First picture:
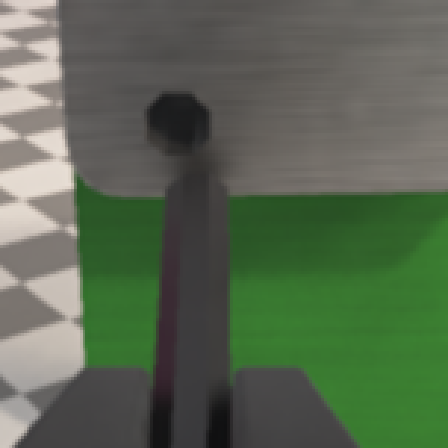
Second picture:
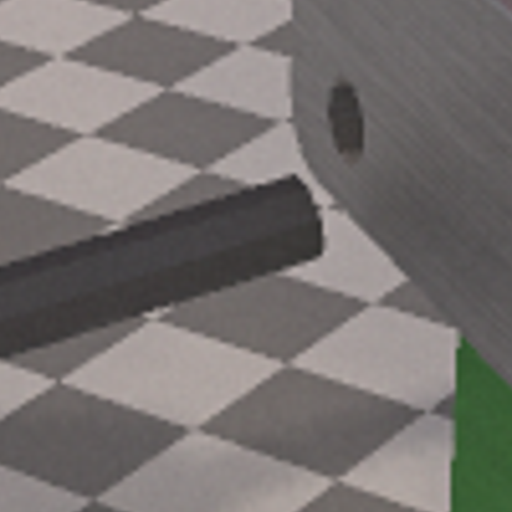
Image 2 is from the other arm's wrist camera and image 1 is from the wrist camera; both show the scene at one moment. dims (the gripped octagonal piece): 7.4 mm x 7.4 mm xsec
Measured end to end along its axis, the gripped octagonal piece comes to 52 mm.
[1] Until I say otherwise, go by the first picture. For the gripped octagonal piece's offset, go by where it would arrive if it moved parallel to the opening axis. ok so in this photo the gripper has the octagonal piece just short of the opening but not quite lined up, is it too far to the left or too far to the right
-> too far to the right

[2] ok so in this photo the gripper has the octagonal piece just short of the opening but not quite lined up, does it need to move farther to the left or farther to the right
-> farther to the left

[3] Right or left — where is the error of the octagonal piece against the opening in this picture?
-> Right

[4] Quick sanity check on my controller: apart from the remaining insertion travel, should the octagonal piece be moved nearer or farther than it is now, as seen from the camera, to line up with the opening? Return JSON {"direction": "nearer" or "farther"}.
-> {"direction": "nearer"}

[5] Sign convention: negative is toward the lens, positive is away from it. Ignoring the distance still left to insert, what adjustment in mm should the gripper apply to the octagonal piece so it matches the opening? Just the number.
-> -7.5

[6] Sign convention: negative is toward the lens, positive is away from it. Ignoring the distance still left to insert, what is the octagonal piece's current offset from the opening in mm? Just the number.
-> 7.5

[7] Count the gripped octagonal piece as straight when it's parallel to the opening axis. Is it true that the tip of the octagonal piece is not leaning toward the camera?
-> No

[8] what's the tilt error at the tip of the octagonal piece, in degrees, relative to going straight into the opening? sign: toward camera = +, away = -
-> +9°

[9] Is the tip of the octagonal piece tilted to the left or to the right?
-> The tip is tilted to the left.
